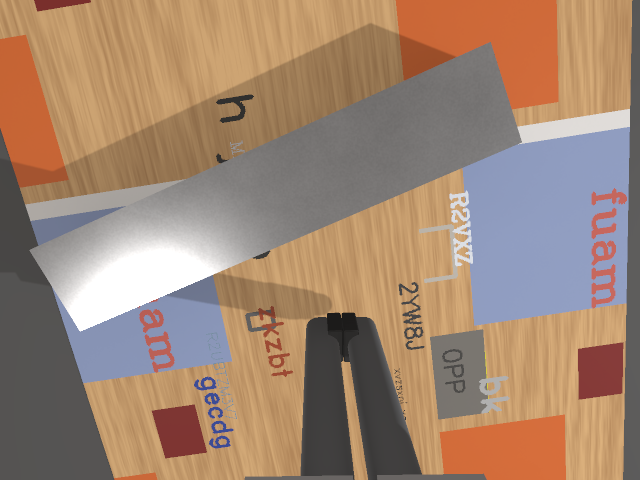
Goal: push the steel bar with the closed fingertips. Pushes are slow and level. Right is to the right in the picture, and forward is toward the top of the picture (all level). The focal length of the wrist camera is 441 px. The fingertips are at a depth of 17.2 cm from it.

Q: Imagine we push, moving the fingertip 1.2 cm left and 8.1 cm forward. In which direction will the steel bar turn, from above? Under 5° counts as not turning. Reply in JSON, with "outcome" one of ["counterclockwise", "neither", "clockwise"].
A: {"outcome": "counterclockwise"}
